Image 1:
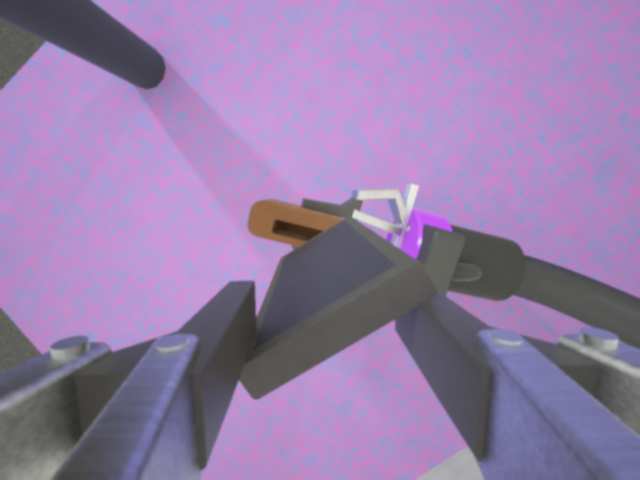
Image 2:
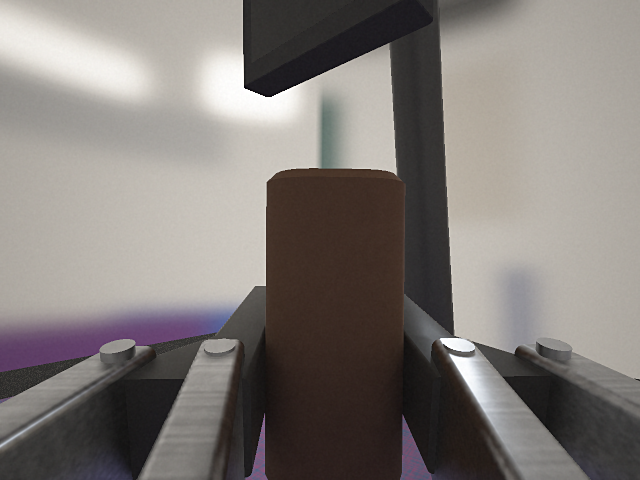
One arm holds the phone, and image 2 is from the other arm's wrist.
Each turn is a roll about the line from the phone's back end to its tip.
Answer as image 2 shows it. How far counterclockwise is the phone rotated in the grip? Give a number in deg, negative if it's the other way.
-31

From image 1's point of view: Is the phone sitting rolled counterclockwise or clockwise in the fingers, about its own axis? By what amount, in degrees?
31° counterclockwise

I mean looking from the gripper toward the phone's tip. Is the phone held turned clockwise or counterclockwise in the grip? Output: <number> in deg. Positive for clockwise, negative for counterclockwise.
-31

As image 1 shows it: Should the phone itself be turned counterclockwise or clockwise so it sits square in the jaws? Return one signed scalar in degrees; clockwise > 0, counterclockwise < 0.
31

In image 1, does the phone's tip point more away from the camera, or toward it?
Away
